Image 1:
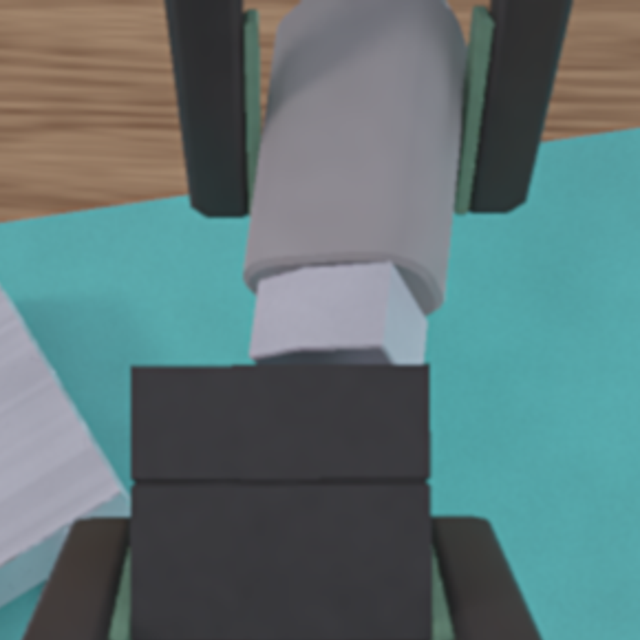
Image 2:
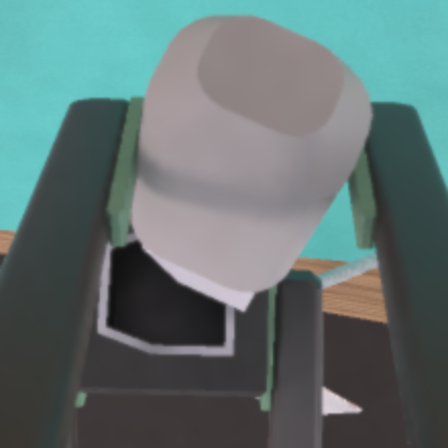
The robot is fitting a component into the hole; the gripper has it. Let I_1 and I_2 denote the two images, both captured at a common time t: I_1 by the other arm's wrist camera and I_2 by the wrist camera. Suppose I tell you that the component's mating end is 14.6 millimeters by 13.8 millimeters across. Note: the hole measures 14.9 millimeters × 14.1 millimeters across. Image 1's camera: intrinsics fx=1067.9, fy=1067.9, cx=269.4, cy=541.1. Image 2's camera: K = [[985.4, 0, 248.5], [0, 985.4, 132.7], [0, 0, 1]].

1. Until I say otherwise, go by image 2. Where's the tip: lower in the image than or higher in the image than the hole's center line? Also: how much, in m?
Higher, 0.0059 m
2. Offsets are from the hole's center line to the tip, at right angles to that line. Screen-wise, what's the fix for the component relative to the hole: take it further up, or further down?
Take it further down on the screen.
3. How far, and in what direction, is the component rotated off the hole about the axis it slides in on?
22.3 degrees clockwise
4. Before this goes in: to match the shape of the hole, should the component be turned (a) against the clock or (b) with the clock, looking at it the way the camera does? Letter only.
a
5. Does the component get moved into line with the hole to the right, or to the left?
left
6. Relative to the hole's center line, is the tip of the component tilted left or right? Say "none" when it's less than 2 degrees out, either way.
Left
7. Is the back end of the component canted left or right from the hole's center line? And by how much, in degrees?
Right, 7.4 degrees
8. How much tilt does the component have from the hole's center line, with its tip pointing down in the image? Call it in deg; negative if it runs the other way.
8.6
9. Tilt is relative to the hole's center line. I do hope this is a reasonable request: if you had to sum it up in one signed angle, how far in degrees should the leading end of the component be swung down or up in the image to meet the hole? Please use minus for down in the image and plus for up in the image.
+8.6°
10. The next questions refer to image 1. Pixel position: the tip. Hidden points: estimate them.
(332, 374)
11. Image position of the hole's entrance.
(280, 390)
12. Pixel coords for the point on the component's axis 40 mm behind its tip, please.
(374, 27)
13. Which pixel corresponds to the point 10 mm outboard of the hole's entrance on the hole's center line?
(279, 287)
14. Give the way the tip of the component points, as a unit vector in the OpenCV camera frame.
[-0.12, 0.97, -0.19]
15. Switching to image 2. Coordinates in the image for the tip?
(211, 238)
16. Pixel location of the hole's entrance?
(167, 288)
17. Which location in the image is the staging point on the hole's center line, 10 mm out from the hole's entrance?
(162, 277)
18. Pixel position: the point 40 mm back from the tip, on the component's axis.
(264, 92)
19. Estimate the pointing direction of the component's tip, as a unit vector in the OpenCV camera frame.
[-0.15, 0.42, 0.89]
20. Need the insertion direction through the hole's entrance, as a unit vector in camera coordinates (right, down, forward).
[-0.02, 0.28, 0.96]
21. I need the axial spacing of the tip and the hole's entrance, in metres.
0.0026 m
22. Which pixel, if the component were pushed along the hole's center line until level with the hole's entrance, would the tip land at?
(211, 242)
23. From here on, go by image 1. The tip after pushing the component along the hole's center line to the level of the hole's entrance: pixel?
(332, 400)
